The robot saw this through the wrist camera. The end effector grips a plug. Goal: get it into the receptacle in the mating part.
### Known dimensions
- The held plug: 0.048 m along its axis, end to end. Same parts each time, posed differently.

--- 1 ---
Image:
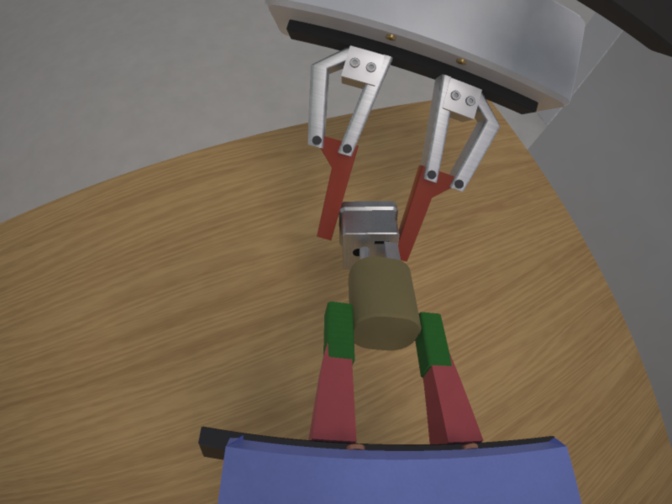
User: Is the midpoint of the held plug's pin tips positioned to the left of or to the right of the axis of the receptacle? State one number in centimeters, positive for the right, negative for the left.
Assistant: 0.30

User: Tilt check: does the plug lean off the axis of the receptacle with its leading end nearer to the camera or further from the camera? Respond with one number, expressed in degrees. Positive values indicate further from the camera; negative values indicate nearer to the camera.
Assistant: 3

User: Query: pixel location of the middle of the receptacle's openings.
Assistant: (370, 252)

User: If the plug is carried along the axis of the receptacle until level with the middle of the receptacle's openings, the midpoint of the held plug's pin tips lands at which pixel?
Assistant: (376, 247)

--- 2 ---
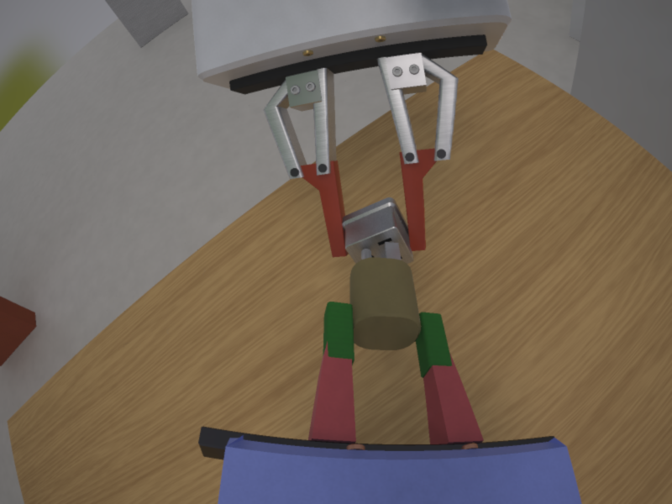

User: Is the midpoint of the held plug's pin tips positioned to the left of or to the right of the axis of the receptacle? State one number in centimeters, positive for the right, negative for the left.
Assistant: -0.08

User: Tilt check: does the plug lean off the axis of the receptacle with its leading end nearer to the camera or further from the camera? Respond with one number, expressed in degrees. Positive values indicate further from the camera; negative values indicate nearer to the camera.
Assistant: 1

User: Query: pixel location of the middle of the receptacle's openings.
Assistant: (380, 254)

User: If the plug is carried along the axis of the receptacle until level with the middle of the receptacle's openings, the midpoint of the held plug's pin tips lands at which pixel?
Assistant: (378, 251)

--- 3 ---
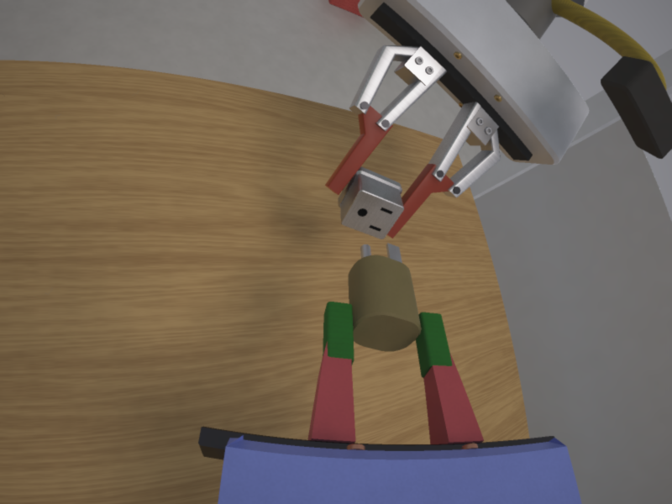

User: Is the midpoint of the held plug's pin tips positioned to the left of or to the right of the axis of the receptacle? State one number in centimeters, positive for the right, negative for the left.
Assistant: -0.02

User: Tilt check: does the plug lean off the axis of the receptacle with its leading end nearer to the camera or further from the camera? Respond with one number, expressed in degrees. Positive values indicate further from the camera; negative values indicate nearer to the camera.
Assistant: 0

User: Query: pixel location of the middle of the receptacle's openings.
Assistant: (372, 216)

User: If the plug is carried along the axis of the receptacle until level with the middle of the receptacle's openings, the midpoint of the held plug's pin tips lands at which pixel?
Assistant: (372, 216)

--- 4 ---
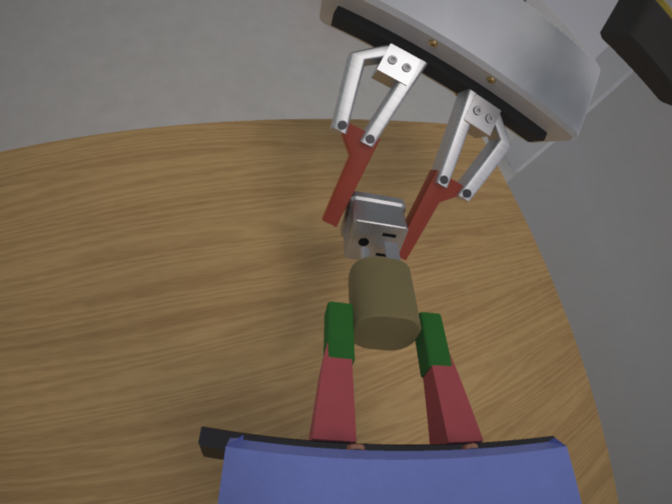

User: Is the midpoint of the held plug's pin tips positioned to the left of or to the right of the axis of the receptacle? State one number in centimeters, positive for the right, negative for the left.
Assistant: 0.00

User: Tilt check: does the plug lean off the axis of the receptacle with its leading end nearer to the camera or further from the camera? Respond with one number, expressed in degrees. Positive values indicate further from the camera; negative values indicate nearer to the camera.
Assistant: 0

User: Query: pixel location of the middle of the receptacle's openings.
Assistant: (375, 243)

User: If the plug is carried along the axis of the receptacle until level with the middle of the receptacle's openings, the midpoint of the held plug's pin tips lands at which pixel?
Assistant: (375, 243)

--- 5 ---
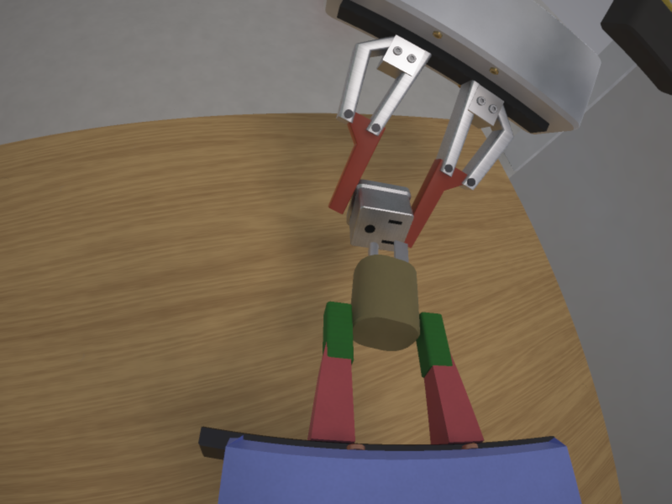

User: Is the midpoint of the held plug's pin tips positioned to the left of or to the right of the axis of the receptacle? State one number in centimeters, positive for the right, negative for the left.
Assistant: 0.04

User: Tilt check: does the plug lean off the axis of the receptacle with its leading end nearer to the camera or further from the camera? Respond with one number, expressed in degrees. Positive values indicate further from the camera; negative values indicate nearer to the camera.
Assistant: -2

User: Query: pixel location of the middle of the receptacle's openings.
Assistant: (381, 230)

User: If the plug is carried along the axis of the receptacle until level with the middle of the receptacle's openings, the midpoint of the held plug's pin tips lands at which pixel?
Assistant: (382, 234)

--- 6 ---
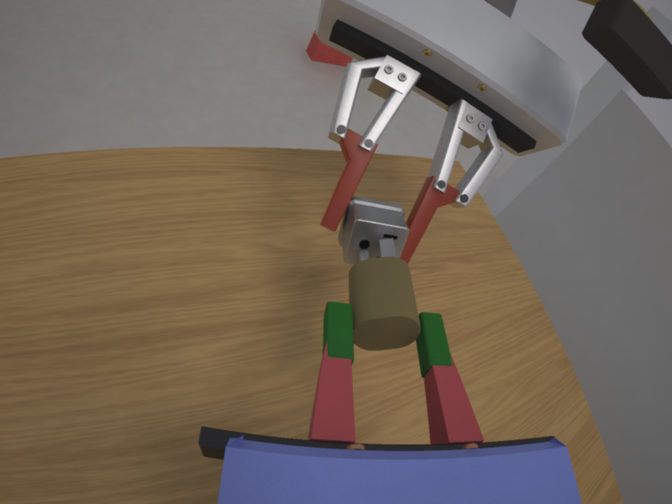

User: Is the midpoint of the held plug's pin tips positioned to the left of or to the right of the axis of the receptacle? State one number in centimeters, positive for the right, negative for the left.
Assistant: -0.06

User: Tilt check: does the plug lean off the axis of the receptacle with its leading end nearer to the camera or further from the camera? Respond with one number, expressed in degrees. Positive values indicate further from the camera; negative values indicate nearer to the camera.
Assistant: -8

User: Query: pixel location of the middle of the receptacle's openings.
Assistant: (376, 246)

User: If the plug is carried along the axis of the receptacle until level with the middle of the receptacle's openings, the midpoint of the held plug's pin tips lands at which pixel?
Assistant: (376, 250)

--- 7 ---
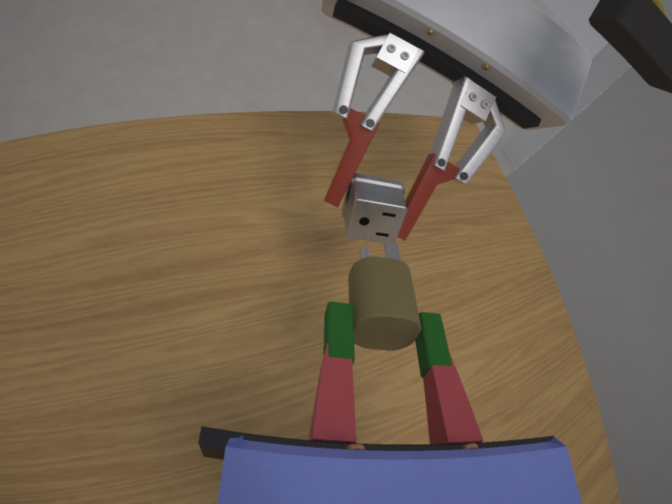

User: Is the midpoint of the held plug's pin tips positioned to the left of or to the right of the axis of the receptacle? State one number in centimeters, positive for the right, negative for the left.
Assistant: -0.14

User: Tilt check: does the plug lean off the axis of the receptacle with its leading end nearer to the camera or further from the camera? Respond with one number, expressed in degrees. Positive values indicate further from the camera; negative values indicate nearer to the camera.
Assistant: 0

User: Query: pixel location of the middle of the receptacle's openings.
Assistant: (375, 223)

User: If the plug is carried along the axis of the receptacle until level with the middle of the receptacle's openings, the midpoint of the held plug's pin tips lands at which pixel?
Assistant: (373, 229)

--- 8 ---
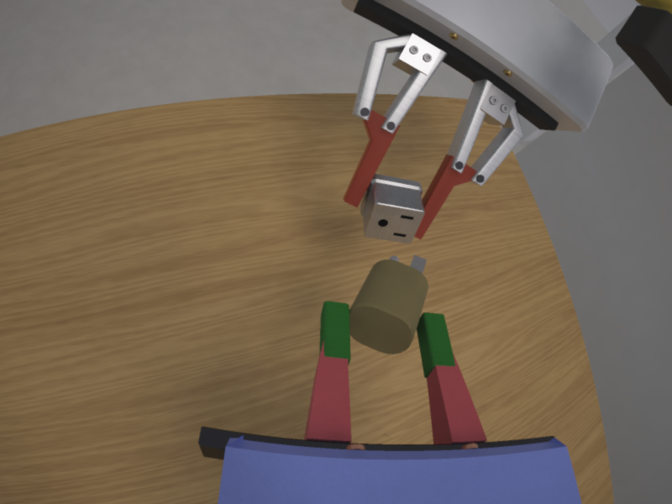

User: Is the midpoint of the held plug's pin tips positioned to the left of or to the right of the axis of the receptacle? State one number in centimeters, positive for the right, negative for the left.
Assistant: 0.33

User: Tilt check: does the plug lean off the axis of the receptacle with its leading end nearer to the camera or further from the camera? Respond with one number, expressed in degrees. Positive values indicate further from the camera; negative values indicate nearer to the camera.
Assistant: 18

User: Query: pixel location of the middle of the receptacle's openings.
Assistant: (393, 224)

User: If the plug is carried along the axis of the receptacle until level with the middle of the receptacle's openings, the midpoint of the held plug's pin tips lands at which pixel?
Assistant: (400, 228)
